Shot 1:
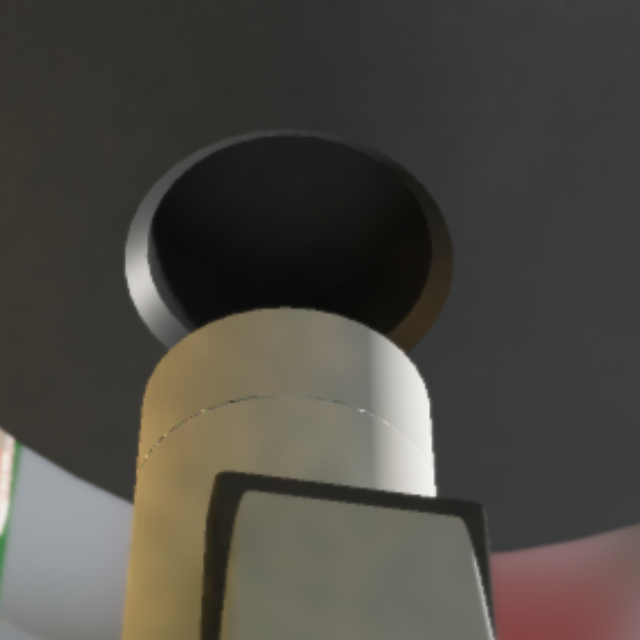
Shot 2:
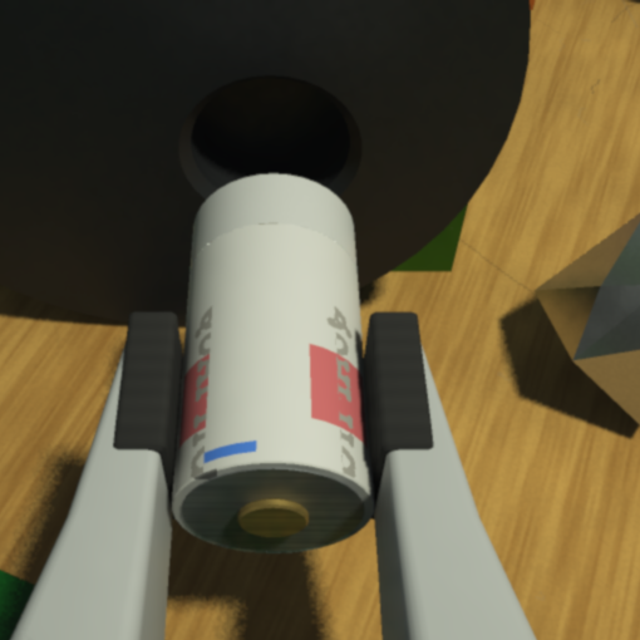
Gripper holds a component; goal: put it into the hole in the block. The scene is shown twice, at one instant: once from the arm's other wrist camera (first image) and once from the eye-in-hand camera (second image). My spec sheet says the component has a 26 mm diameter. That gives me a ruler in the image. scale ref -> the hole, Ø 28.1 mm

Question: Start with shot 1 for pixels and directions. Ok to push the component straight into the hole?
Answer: Yes. It's lined up and straight, so guide it straight in.
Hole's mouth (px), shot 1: (289, 272)
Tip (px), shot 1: (286, 416)
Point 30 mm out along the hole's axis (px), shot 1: (287, 500)
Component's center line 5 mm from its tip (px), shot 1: (285, 456)
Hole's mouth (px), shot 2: (270, 154)
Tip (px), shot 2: (273, 233)
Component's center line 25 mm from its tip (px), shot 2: (273, 357)
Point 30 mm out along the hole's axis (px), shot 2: (270, 282)
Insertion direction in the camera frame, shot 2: [0.00, -0.81, 0.59]
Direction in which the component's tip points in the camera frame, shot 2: [0.00, -0.81, 0.59]
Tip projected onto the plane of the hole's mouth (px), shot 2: (273, 154)
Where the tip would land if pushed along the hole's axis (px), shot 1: (287, 276)
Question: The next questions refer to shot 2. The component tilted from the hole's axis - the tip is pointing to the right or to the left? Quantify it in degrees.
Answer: 0 degrees
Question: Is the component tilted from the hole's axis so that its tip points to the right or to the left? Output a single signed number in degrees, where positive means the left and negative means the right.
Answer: 0
